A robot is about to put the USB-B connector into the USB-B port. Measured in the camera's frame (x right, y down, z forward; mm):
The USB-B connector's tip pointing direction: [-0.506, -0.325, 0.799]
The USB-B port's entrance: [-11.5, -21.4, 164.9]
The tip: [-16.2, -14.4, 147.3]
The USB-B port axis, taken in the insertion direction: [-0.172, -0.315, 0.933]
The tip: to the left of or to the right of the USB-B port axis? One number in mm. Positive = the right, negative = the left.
-7.9
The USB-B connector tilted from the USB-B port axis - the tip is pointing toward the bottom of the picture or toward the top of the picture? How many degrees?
up, 3 degrees
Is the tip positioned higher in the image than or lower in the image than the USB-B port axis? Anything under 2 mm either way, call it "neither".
neither
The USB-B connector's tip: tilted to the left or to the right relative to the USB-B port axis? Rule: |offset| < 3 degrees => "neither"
left
